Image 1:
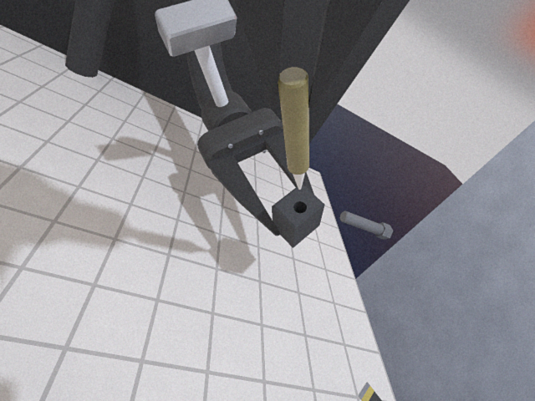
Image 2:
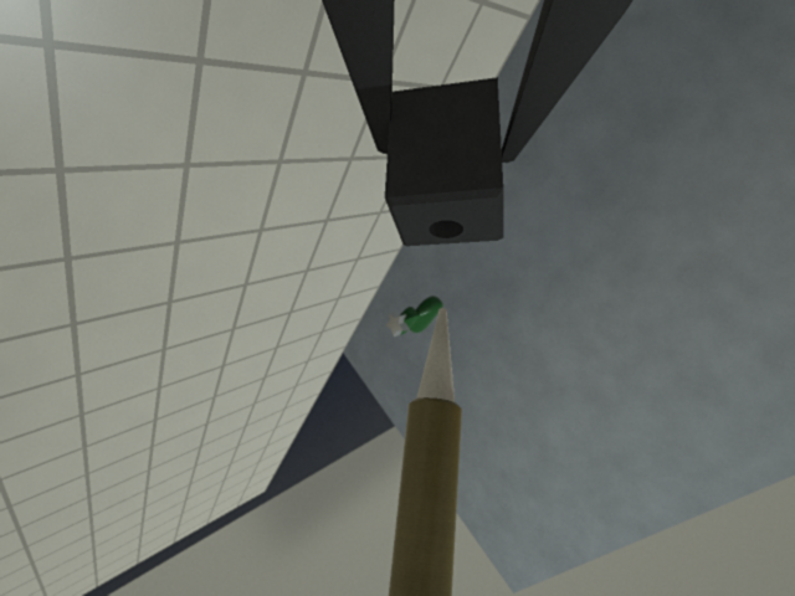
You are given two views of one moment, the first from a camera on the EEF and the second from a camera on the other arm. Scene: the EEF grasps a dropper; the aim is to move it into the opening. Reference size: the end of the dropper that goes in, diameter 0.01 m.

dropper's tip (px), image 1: (299, 188)
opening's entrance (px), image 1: (300, 207)
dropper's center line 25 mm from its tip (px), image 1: (298, 167)
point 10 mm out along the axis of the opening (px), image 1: (300, 201)
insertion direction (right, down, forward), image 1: [0.04, 0.49, 0.87]
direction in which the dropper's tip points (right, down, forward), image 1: [0.12, 0.49, 0.86]
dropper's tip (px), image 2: (443, 309)
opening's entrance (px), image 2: (446, 229)
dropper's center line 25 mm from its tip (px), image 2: (435, 399)
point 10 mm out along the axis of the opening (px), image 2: (445, 258)
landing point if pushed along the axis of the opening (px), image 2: (443, 226)
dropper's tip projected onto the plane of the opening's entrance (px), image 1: (298, 206)
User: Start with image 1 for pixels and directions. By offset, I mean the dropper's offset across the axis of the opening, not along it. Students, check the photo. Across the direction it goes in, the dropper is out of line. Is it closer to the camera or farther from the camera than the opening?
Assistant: Farther
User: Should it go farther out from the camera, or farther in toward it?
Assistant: Farther in toward the camera, 1 mm.
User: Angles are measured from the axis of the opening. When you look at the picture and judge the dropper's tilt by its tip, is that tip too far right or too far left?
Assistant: The tip is too far right.
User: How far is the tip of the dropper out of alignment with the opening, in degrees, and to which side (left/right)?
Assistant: 5 degrees, right
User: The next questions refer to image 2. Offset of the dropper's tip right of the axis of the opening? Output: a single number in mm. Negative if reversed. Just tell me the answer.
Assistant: -1
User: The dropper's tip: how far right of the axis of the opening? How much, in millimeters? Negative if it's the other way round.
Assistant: -1
